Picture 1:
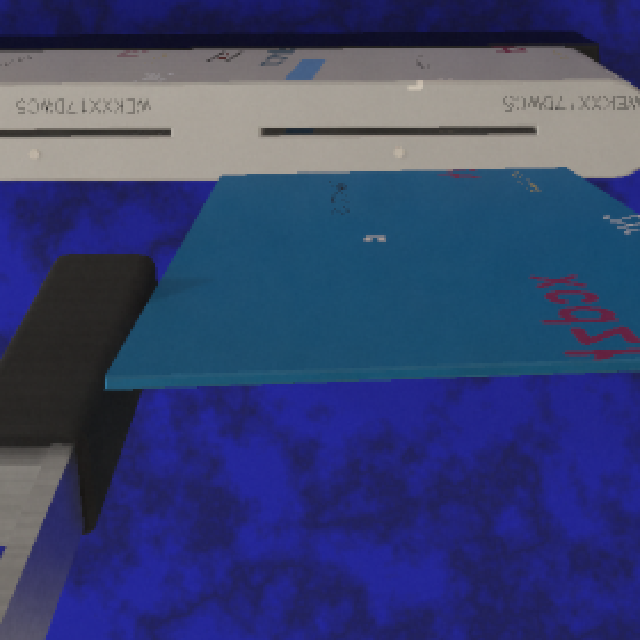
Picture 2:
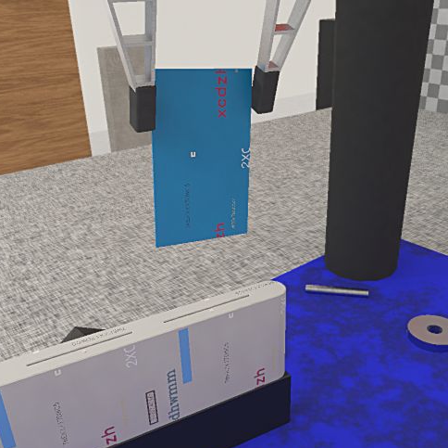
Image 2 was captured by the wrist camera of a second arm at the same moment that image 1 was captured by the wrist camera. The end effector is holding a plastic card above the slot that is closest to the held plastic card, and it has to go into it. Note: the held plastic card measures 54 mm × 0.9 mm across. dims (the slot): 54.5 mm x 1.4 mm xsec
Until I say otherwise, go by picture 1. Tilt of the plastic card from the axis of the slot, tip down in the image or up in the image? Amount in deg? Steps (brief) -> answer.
Tip at [395, 173]
50 mm back along its center line: [431, 250]
If it were straight, that would be at [389, 280]
The difference has a component of 29.5 px up in the image
At about 9.57 px/mm, that's 29.5 / 9.57 = 3.1 mm
Its tail end leans asin(3.1 / 50) = 4° that way, so its tip points down in the image
Answer: Down, 4°
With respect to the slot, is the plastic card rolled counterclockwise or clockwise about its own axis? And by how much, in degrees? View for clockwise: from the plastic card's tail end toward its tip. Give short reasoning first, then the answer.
Across its tip, its midline runs from [230, 177] to [557, 170]
Matched to the slot, that would run from [230, 177] to [557, 170]
So it's rolled about 0°
Answer: 0°
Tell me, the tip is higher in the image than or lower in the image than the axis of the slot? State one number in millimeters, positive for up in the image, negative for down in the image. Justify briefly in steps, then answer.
Tip at [395, 173], slot at [398, 131]
Gap along the axis ≈ 42.0 mm
Pushed straight in, it lands at [398, 125]
Its miss has a component of 6.3 px up in the image
Scale that way ≈ 5.12 px/mm
Offset = 6.3 / 5.12 = 1.2 mm
Answer: +1.2
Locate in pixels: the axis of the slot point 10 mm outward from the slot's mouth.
[398, 141]
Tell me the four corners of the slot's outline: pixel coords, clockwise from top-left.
[266, 128], [532, 127], [532, 134], [266, 135]
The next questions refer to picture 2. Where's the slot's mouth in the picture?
[208, 307]
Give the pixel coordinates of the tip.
[203, 240]
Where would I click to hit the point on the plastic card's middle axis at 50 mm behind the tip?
[203, 145]
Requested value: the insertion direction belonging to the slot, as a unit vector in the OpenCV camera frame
[0.02, 0.88, 0.48]
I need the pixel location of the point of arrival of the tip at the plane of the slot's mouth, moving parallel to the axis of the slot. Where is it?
[207, 306]
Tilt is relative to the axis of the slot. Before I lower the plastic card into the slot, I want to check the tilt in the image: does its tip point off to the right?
No
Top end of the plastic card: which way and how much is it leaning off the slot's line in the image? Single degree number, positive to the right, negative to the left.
3°
